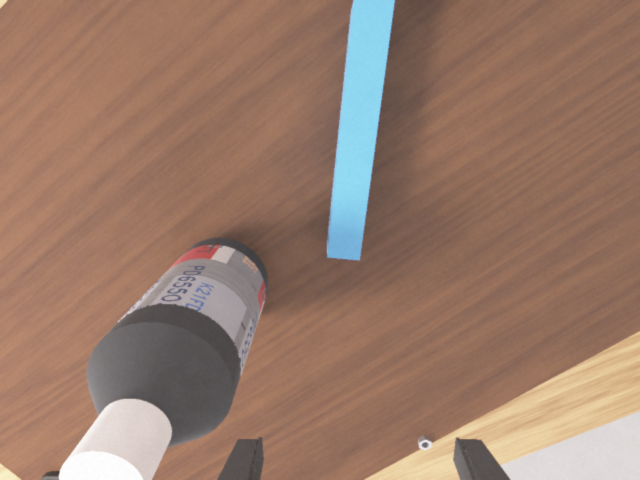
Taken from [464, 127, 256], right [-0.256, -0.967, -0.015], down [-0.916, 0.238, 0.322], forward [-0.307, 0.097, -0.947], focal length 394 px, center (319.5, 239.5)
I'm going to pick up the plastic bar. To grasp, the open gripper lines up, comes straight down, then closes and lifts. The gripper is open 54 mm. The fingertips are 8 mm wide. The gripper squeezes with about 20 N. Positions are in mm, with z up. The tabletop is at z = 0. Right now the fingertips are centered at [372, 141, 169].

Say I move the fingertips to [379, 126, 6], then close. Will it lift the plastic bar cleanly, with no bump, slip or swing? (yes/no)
yes
